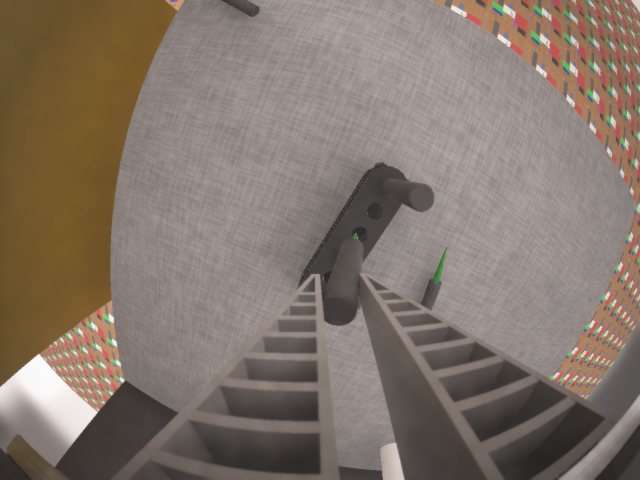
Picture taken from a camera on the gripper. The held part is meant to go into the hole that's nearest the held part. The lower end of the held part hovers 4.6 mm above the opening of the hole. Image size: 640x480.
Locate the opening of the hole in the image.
[359, 234]
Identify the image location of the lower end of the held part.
[355, 234]
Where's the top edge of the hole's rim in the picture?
[360, 226]
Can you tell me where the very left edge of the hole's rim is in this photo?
[351, 234]
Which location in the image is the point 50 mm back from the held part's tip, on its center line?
[351, 254]
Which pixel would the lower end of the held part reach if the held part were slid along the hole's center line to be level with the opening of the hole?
[355, 232]
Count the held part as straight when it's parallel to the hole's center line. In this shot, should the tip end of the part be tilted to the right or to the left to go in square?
It should be tilted to the left.
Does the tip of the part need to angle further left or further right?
Further left
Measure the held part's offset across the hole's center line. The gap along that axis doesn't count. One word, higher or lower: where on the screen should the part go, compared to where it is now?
lower
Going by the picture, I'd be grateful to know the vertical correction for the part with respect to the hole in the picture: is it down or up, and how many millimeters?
Down, 1.7 mm
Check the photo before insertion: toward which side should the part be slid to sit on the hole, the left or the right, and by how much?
The right, 3.8 mm
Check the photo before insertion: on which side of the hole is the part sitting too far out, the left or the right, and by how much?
The left, 3.8 mm
